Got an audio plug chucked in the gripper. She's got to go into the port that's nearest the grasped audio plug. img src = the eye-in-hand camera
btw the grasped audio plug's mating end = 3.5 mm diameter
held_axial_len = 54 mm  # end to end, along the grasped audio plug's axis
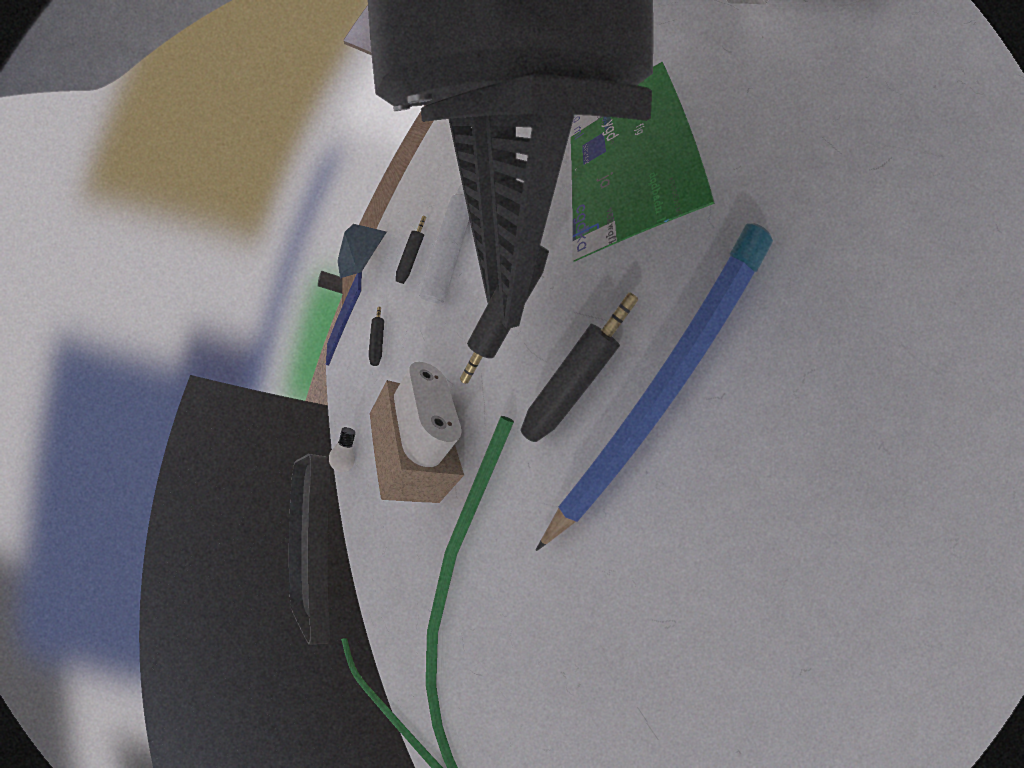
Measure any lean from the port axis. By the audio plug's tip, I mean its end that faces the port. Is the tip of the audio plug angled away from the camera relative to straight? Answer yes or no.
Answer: no
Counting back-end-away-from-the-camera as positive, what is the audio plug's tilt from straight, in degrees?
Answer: 3.8 degrees
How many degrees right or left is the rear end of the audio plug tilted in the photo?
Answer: 6.3° left.
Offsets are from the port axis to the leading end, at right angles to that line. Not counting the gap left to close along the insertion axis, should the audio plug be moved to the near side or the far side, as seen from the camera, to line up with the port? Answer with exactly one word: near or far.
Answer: near
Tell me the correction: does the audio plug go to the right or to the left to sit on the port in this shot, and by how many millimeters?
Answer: To the right, 1 millimeter
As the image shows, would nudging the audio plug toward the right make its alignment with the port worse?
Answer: No
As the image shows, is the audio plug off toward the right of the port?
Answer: No
